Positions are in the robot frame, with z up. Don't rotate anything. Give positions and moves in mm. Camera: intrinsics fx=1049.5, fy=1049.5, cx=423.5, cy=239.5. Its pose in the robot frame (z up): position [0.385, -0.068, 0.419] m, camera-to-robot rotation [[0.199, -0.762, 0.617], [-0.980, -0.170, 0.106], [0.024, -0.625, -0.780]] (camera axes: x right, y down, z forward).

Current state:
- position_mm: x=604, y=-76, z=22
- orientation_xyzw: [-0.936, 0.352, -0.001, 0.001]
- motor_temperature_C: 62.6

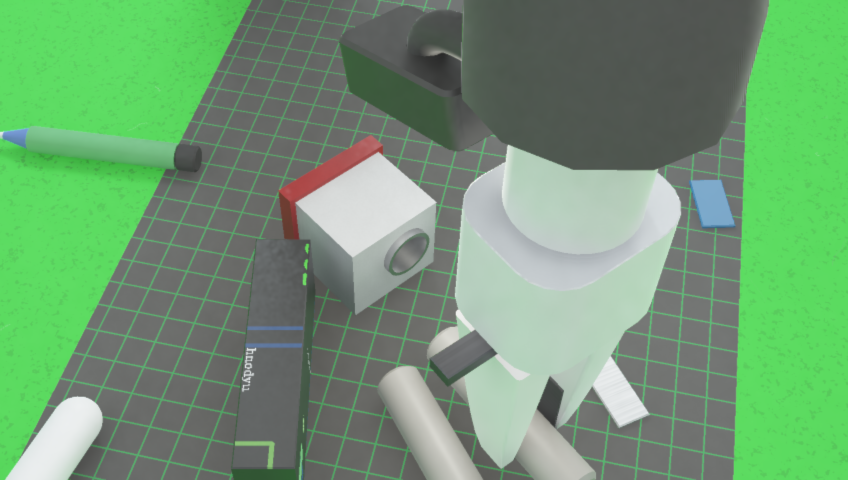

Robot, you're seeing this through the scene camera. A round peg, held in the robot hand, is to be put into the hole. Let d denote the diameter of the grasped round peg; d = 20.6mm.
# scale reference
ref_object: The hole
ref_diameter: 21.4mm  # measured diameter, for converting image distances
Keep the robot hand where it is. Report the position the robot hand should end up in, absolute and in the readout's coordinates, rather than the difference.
x=604, y=-76, z=22
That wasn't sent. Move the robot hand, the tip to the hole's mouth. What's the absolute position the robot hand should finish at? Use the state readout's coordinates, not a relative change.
x=646, y=-52, z=25
